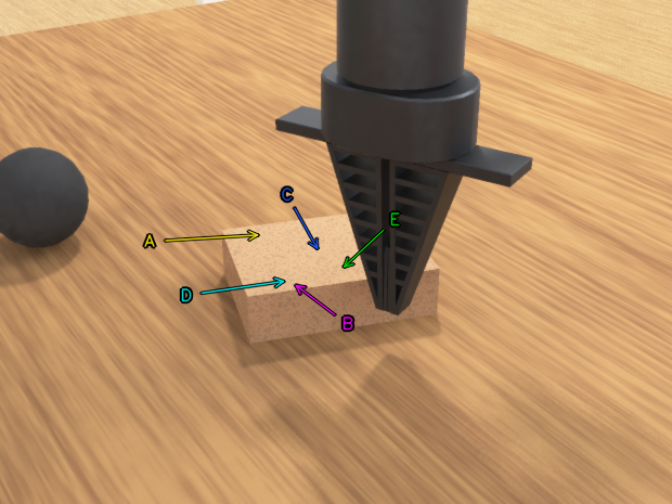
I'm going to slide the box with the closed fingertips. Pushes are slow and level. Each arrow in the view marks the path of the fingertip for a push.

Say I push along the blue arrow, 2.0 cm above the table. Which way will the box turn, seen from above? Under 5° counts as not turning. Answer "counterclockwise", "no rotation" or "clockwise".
no rotation
